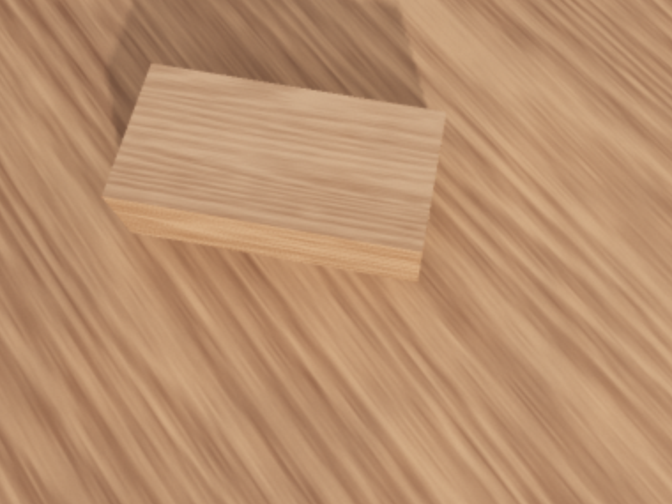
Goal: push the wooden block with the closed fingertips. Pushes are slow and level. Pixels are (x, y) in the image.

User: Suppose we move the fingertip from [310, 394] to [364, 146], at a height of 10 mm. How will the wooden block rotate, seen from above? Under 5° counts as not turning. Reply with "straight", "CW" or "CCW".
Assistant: CCW
